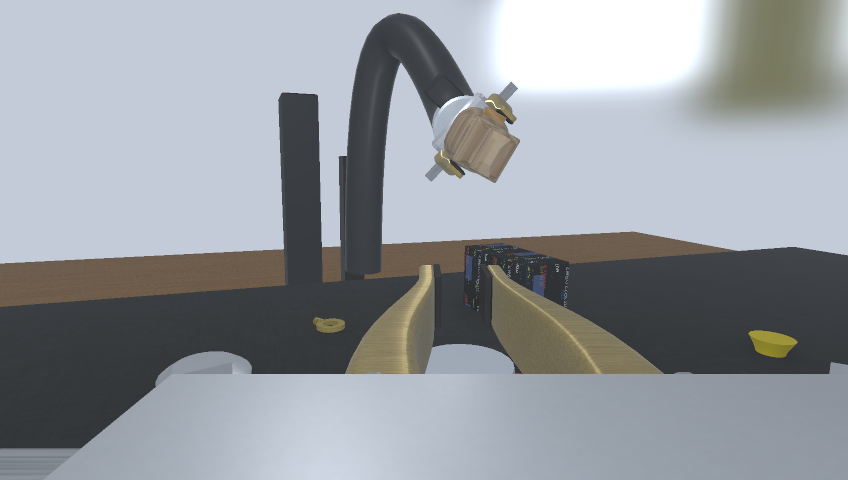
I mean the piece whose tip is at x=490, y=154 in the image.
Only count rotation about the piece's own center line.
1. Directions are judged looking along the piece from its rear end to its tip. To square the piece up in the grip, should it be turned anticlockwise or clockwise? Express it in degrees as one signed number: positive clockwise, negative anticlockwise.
-14

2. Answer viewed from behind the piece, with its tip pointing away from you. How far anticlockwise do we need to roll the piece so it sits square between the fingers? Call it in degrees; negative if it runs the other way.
14
